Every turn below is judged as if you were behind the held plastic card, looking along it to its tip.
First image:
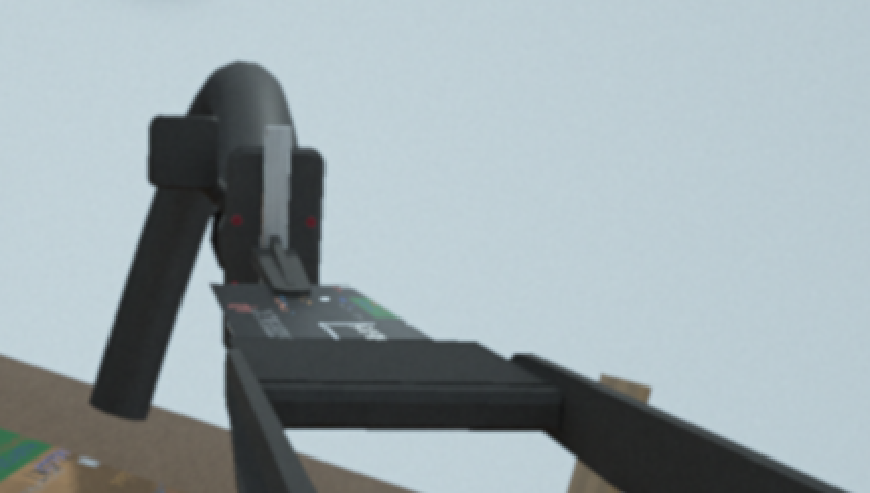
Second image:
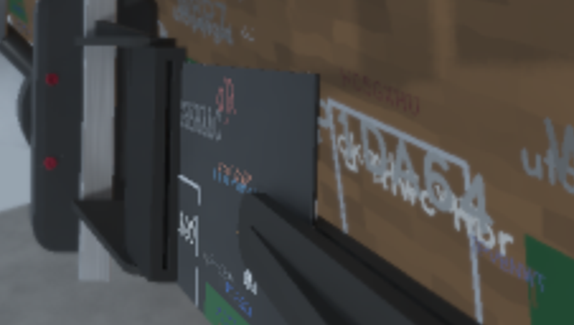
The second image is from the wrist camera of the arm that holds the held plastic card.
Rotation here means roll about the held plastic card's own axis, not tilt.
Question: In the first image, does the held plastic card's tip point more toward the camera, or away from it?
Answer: toward
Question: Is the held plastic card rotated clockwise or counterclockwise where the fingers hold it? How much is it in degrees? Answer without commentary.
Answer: 0 degrees
